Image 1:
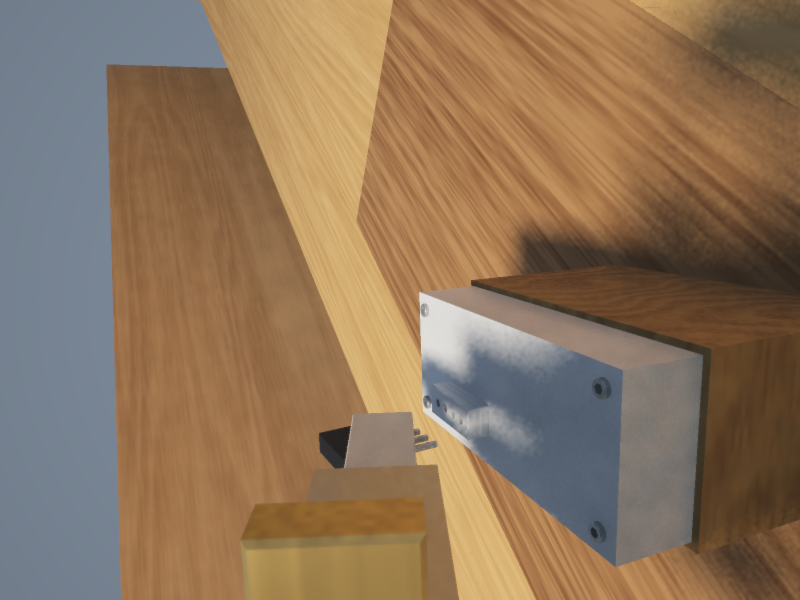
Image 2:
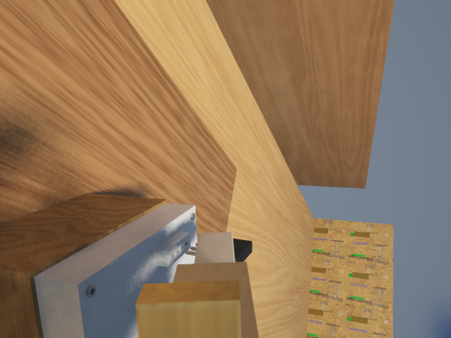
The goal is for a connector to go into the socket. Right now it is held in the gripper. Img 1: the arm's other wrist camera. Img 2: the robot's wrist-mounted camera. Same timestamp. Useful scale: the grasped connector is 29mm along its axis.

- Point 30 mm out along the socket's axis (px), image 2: (231, 256)
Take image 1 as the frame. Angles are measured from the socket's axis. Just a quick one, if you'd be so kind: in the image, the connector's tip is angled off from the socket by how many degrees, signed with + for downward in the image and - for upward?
-2°
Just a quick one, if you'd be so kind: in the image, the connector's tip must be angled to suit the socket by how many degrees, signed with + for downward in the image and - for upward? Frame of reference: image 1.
+2°
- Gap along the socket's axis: 10 mm
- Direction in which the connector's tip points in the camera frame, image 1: [0.89, -0.12, 0.44]
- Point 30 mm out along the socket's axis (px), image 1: (355, 428)
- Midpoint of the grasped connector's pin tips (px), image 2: (194, 246)
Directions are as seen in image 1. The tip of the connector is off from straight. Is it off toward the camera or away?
away
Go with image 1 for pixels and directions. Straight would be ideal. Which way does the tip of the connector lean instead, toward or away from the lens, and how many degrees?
Away from the lens, 4°
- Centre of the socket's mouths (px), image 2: (180, 249)
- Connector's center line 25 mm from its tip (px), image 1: (344, 453)
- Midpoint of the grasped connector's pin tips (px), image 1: (422, 434)
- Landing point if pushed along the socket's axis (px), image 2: (176, 244)
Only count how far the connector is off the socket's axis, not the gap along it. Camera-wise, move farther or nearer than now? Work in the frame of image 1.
Farther
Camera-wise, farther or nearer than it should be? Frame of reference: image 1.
Nearer
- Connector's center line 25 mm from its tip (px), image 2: (237, 253)
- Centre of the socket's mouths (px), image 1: (448, 411)
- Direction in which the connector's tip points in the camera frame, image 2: [-0.90, -0.05, 0.42]
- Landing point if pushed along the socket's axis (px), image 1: (453, 428)
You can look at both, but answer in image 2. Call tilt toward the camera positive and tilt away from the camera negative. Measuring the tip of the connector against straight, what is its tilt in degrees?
-4°
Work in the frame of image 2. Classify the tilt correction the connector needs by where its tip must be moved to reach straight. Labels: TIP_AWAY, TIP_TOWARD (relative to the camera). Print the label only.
TIP_TOWARD
